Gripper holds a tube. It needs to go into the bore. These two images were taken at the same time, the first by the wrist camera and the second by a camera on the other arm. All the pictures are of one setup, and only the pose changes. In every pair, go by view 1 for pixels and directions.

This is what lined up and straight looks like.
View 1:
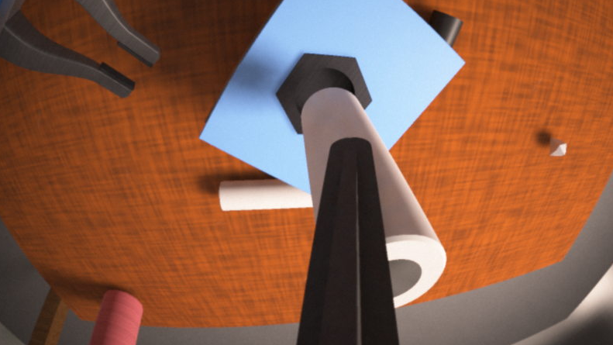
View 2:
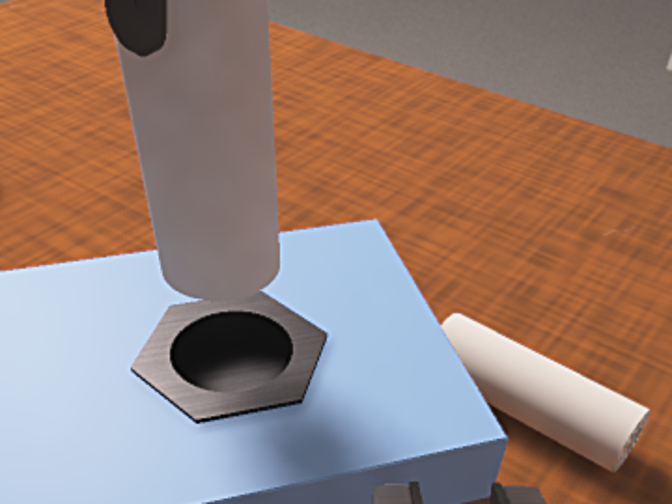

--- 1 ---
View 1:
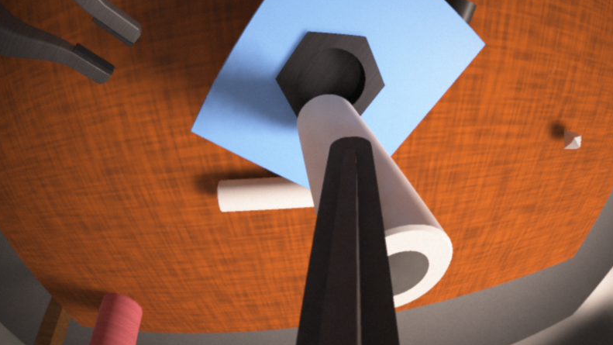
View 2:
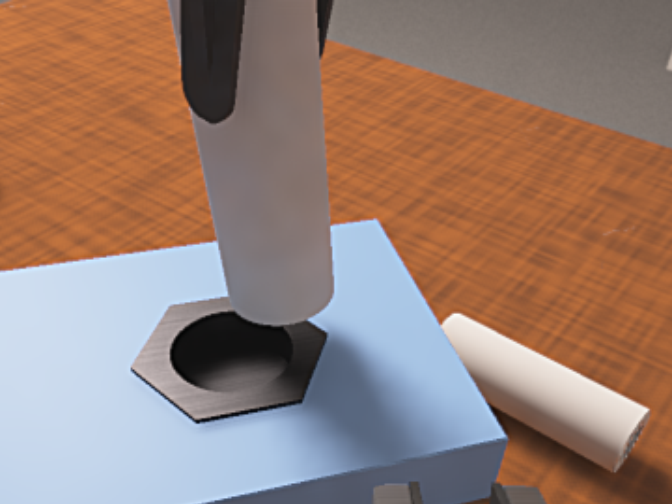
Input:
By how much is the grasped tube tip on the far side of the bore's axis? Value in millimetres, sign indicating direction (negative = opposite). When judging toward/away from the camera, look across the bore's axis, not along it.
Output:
15
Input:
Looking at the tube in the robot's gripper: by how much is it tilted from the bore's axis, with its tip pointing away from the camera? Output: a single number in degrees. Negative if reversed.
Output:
2
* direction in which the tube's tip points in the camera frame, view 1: [-0.24, -0.51, 0.82]
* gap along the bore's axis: 11 mm

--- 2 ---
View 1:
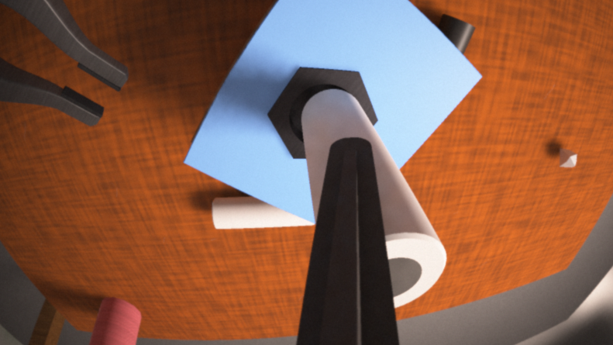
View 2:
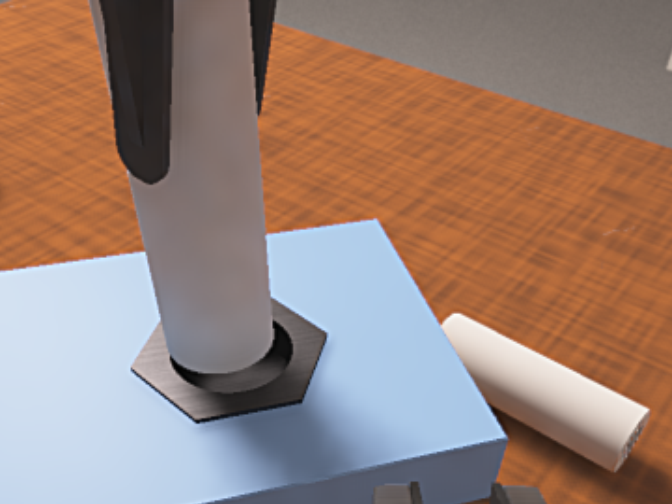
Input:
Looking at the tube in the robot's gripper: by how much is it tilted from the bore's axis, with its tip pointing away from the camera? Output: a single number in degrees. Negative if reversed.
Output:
1
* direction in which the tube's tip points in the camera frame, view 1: [-0.20, -0.55, 0.81]
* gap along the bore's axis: 3 mm
